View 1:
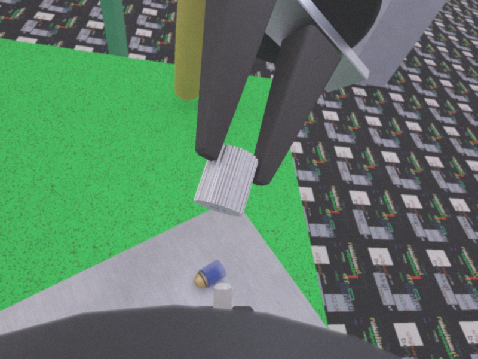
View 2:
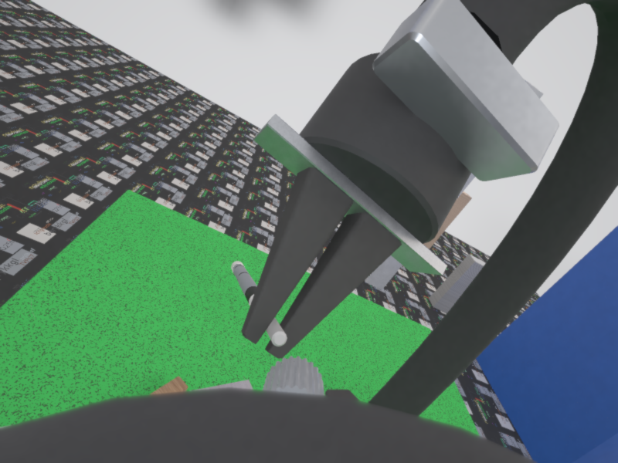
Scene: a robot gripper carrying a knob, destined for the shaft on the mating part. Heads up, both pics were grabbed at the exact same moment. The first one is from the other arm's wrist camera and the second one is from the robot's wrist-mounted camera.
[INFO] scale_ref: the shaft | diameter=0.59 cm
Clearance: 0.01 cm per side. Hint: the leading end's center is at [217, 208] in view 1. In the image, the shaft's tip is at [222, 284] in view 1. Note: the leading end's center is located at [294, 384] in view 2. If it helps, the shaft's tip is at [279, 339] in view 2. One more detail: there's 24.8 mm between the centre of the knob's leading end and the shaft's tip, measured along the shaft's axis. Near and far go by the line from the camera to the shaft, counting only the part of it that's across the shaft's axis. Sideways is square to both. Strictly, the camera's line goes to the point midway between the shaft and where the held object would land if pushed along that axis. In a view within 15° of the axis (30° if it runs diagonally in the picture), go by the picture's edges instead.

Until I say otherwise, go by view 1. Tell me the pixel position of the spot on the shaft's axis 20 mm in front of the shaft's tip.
[223, 222]
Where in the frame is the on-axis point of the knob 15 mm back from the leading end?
[230, 169]
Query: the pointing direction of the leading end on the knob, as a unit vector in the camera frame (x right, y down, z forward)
[-0.28, 0.92, -0.26]
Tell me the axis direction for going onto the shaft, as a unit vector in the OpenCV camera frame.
[0.00, 0.99, -0.15]
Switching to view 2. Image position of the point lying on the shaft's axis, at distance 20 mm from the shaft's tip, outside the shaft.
[293, 363]
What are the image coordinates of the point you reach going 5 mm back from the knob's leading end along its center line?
[293, 392]
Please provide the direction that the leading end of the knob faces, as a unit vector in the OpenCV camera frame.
[0.01, -0.01, 1.00]
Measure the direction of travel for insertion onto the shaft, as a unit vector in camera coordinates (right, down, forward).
[-0.29, -0.09, 0.95]
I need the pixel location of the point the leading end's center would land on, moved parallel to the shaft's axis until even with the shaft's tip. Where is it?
[277, 352]
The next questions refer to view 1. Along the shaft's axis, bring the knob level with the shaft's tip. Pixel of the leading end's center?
[217, 281]
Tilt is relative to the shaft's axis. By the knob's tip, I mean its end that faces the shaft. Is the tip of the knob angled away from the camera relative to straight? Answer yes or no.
no
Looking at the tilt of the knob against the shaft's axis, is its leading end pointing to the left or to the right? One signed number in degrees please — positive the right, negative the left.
-16.8
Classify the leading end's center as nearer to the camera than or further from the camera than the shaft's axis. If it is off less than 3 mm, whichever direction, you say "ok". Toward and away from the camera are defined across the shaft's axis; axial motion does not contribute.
further
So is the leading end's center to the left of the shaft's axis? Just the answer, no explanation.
yes
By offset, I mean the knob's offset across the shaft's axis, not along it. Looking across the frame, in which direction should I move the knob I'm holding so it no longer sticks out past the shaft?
To the right.
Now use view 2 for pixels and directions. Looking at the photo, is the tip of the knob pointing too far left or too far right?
It's pointing too far right.
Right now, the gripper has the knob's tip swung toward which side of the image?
Right
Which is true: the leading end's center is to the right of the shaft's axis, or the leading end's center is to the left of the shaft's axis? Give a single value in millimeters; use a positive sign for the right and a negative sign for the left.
-3.1
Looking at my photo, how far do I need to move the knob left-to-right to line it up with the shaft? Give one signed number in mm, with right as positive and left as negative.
+3.1 mm
